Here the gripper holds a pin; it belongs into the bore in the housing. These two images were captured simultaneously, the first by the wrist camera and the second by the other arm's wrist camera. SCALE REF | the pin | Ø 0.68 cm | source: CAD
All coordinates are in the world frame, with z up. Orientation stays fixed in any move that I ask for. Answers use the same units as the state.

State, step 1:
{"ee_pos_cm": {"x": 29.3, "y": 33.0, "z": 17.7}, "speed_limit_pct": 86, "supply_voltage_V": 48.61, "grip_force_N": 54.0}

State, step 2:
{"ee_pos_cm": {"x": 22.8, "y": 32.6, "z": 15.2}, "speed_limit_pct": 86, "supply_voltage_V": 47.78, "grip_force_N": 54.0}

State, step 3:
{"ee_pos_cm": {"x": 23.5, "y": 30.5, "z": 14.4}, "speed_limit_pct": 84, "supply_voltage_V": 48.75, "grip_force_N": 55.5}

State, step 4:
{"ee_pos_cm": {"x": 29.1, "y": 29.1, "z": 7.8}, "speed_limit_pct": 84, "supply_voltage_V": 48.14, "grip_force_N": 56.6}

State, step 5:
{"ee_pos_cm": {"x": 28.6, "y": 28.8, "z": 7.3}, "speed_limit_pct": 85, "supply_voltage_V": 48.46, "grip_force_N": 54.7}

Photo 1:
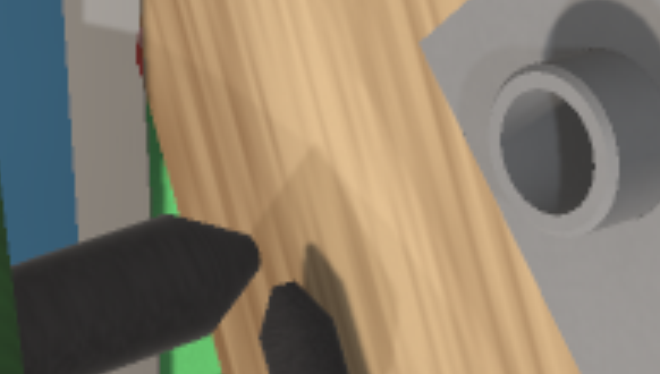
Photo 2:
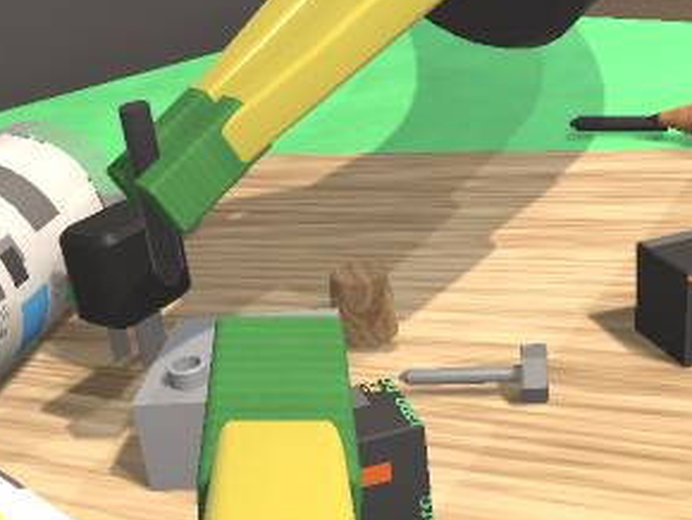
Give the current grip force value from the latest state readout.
54.7 N

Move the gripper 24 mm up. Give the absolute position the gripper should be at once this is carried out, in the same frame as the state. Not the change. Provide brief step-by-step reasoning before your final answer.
Now at {"x": 28.6, "y": 28.8, "z": 7.3}
Move by {"x": 0.0, "y": 0.0, "z": 2.4}
x: 28.6 + 0.0 = 28.6
y: 28.8 + 0.0 = 28.8
z: 7.3 + 2.4 = 9.7
Answer: {"x": 28.6, "y": 28.8, "z": 9.7}

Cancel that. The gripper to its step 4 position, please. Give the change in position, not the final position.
{"x": 0.5, "y": 0.3, "z": 0.5}
